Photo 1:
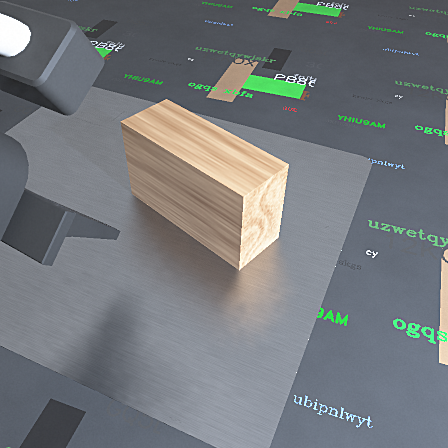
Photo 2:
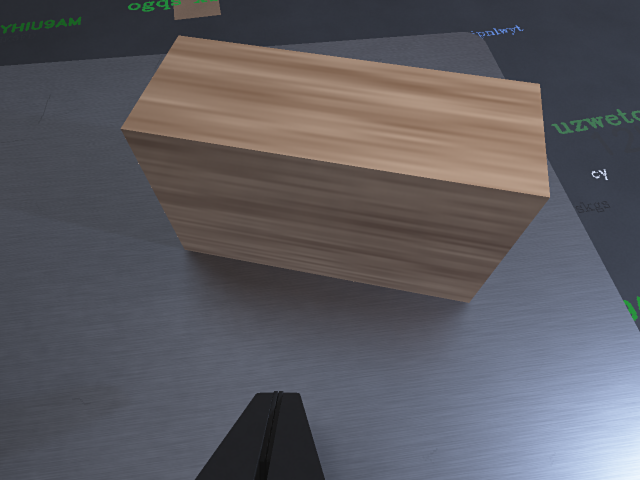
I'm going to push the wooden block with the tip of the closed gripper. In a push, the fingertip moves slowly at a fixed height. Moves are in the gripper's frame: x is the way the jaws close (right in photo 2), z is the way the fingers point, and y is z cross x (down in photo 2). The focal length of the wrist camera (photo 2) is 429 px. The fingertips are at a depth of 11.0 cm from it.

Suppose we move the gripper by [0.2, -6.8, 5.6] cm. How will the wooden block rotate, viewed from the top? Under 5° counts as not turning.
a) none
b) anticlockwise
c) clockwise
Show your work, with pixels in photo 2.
The push goes from [278, 401] to [297, 146].
In photo 2, it goes mostly up.
The center of mass is at [335, 179]. Projected to the push's height, it's at [335, 172].
The push's line passes left of the center of mass.
Pushing up, left of the center of mass, turns it clockwise.
Answer: c
